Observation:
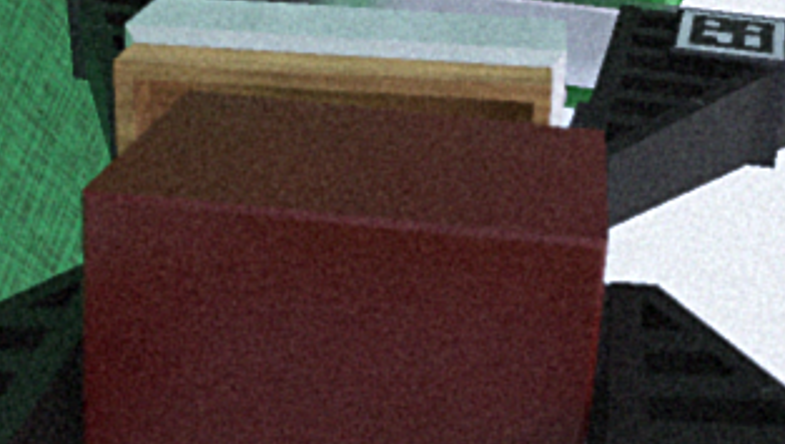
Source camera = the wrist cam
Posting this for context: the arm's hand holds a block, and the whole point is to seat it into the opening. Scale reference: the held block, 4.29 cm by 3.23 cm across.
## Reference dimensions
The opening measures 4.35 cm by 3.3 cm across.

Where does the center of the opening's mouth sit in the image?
[333, 229]
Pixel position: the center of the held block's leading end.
[388, 252]
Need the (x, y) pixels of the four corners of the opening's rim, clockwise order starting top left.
[132, 78], [534, 101], [518, 368], [142, 350]
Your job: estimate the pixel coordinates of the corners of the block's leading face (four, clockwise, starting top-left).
[194, 93], [598, 133], [568, 401], [189, 366]
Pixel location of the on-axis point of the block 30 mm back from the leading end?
[337, 390]
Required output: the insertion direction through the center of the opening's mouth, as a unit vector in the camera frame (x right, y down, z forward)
[-0.03, -0.31, 0.95]
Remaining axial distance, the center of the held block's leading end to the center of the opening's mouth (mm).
8.4 mm
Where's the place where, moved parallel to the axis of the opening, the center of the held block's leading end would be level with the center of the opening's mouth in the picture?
[397, 221]
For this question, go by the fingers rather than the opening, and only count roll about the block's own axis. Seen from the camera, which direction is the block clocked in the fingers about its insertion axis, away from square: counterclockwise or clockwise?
clockwise
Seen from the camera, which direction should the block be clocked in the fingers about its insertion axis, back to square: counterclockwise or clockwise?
counterclockwise
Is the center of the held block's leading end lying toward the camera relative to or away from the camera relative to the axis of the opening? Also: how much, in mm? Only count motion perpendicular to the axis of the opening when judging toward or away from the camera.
Toward, 3.3 mm
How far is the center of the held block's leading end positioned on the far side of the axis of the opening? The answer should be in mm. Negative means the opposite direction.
-3.3
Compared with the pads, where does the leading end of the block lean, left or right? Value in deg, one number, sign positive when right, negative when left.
-1
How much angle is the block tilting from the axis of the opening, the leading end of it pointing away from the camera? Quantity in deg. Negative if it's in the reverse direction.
1
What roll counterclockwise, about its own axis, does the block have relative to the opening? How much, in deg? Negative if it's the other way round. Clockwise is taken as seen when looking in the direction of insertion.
-2
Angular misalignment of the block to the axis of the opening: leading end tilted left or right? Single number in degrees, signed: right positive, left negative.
2
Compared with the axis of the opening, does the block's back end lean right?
No
